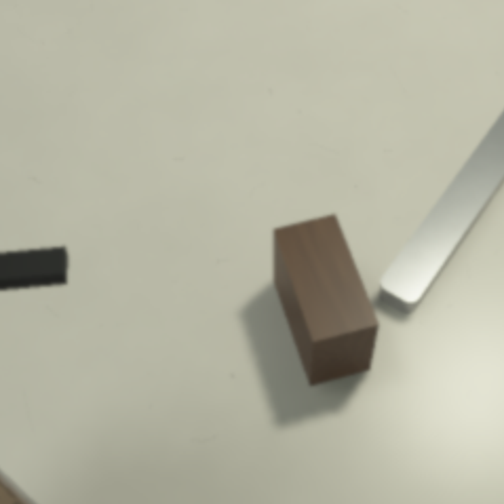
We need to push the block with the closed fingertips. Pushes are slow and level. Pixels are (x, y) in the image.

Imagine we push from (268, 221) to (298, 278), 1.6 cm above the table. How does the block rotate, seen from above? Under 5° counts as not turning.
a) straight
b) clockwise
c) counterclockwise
a
